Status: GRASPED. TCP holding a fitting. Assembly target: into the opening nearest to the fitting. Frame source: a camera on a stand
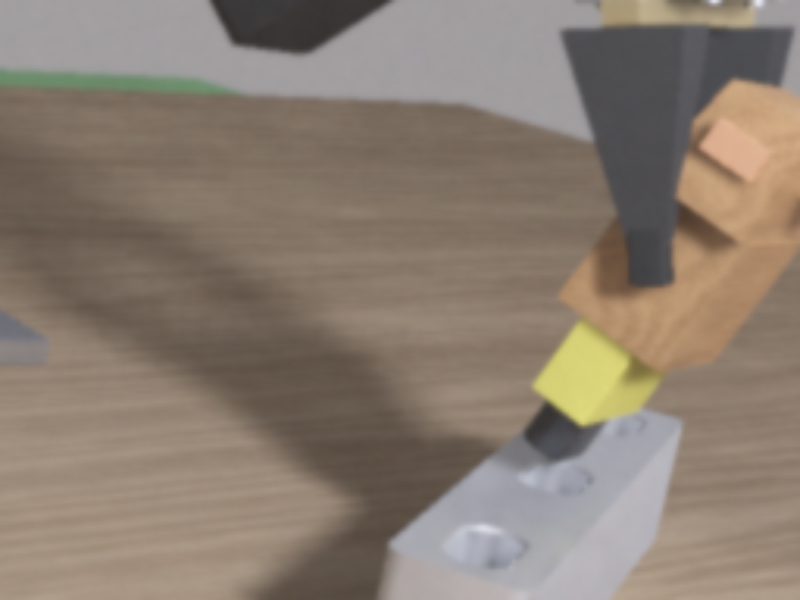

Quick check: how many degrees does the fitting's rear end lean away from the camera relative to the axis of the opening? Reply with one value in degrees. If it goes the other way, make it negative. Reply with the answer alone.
-2
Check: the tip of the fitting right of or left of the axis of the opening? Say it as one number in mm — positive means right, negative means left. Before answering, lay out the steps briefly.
Tip at [552, 444], opening at [556, 476]
Gap along the axis ≈ 7.3 mm
Pushed straight in, it lands at [545, 474]
Its miss has a component of 11.6 px left
Scale that way ≈ 4.44 px/mm
Offset = 11.6 / 4.44 = 2.6 mm
Answer: -2.6
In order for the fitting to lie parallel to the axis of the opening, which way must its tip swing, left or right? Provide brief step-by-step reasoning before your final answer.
Tip at [552, 444]
50 mm back along its center line: [678, 275]
If it were straight, that would be at [598, 240]
The difference has a component of 84.8 px right
At about 4.58 px/mm, that's 84.8 / 4.58 = 18.5 mm
Its rear end leans asin(18.5 / 50) = 22° that way, so its tip points left
Answer: Right
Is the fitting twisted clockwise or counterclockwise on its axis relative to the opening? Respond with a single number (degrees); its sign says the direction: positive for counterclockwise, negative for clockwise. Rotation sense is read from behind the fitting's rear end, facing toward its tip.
-8
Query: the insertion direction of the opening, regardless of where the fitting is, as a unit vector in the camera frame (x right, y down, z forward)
[-0.16, 0.97, 0.19]
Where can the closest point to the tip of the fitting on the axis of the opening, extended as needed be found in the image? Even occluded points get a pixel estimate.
[563, 447]
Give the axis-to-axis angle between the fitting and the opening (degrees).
22 degrees
